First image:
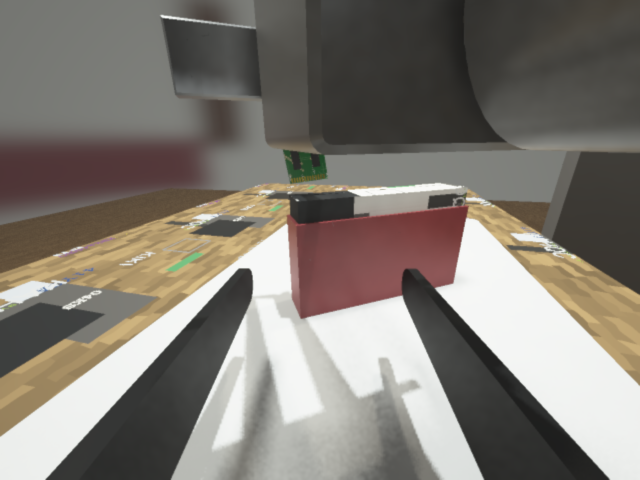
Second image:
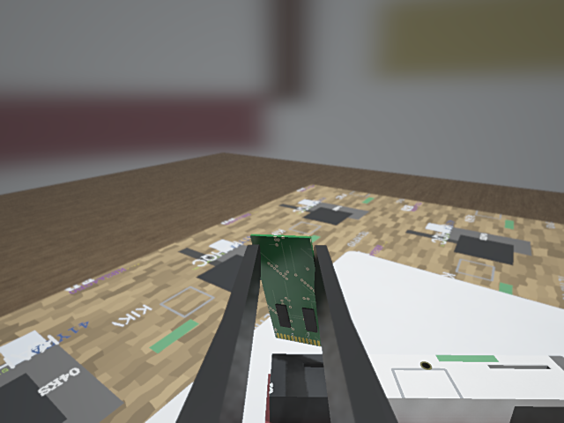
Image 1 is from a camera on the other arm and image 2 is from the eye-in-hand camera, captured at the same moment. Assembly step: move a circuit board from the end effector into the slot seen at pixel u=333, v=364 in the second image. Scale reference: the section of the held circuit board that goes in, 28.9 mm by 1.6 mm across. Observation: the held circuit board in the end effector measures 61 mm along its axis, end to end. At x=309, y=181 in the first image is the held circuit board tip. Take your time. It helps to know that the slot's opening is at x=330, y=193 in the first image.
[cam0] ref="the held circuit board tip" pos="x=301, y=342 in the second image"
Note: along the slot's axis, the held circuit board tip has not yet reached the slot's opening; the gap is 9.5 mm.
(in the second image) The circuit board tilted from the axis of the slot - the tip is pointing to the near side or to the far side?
far side
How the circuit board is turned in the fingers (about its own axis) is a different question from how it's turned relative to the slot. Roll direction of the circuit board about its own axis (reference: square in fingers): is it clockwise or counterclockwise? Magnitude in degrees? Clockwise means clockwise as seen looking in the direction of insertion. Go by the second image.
clockwise, 23 degrees
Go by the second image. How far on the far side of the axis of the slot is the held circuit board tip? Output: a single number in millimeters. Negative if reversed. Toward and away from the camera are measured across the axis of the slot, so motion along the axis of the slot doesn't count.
3.0
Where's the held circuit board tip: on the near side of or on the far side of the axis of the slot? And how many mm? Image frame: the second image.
far side, 3.0 mm
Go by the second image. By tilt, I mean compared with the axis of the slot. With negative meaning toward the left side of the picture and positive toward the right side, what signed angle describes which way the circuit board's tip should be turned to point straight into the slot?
-10°
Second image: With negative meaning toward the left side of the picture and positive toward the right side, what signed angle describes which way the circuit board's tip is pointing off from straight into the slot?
+10°
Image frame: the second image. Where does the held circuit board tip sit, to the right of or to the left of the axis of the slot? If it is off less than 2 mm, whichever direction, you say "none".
left
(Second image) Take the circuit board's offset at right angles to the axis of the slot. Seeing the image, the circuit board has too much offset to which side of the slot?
The left
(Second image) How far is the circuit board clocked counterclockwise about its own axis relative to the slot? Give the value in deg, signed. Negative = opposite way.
-24
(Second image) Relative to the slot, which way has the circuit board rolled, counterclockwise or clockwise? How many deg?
clockwise, 24 degrees
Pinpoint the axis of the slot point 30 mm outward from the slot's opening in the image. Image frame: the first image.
x=330, y=152
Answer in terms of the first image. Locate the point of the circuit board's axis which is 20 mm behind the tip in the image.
x=304, y=153
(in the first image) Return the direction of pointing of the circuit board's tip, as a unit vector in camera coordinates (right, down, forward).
[0.16, 0.87, 0.46]
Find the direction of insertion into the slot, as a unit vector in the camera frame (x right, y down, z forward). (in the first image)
[0.01, 0.93, 0.36]
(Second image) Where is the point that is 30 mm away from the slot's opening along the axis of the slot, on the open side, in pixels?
x=336, y=314
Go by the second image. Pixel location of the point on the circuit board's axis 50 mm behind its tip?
x=283, y=256
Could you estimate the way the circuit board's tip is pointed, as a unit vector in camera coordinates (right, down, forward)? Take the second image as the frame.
[0.18, 0.91, 0.37]
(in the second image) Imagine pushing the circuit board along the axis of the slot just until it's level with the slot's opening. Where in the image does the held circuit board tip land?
x=301, y=357
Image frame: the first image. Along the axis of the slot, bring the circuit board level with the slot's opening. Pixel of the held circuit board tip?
x=309, y=193
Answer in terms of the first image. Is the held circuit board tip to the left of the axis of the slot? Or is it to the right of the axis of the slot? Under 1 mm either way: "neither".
left
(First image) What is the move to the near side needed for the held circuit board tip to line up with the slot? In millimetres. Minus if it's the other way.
-0.5
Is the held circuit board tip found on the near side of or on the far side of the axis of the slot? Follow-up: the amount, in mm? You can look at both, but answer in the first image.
near side, 0.5 mm
